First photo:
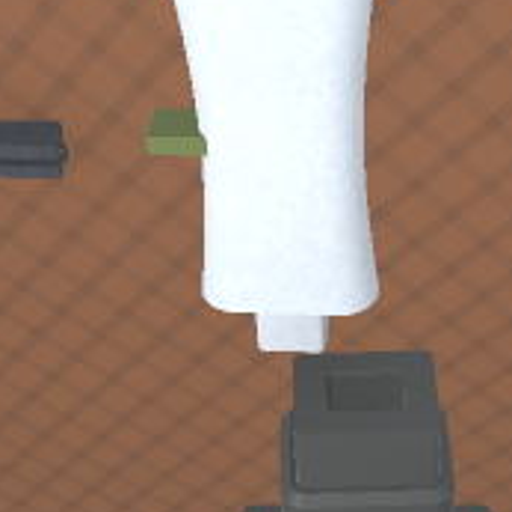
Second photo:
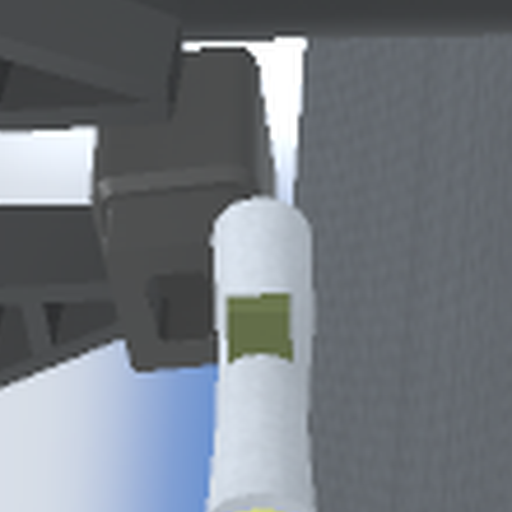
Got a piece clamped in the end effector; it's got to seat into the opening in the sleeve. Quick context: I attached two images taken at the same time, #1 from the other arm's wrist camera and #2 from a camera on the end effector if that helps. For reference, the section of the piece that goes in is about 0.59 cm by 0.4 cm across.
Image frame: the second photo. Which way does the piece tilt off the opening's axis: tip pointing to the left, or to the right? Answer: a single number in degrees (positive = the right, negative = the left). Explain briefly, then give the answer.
Tip at (264, 237)
20 mm back along its center line: (263, 423)
If it were straight, that would be at (263, 423)
The difference has a component of 0.0 px to the left
At about 14.72 px/mm, that's 0.0 / 14.72 = 0.0 mm
Its rear end leans asin(0.0 / 20) = 0° that way
Answer: 0
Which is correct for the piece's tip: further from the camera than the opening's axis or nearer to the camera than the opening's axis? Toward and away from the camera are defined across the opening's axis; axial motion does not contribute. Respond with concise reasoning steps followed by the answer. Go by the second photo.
The second photo: tip at (264, 237), opening at (182, 308)
The first photo: tip at (293, 337), opening at (365, 390)
Let g be the gap along the axis, d the offset away from the second photo's camera, and s the offset to the right in the second photo
s ≈ 6.0 mm
In the second photo it looks -5.5 mm out along the axis: 0.64 g + 0.76 d - 0.02 s = -5.5
In the first photo it looks -6.2 mm across the axis (right is positive): 0.99 d + 0.13 s = -6.2
Solving: g = 0.0 mm, d = -7.1 mm
Answer: Nearer
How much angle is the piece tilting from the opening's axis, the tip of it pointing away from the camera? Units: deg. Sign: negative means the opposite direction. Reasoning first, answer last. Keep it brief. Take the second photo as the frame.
Tip at (264, 237)
20 mm back along its center line: (263, 423)
If it were straight, that would be at (263, 423)
The difference has a component of 0.0 px further from the camera
At about 10.82 px/mm, that's 0.0 / 10.82 = 0.0 mm
Its rear end leans asin(0.0 / 20) = 0° that way
Answer: 0
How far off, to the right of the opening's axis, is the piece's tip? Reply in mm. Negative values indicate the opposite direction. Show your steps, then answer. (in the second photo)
Tip at (264, 237), opening at (182, 308)
Gap along the axis ≈ 0.1 mm
Pushed straight in, it lands at (264, 236)
Its miss has a component of 79.8 px to the right
Scale that way ≈ 13.2 px/mm
Offset = 79.8 / 13.2 = 6.0 mm
Answer: 6.0
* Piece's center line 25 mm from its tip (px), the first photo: (277, 62)
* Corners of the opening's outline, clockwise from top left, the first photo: (325, 373), (403, 371), (406, 408), (326, 411)
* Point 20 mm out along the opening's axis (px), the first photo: (363, 176)
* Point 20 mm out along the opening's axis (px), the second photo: (174, 493)
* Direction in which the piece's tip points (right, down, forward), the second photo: [0.00, -0.78, 0.62]
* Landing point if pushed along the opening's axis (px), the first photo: (293, 339)
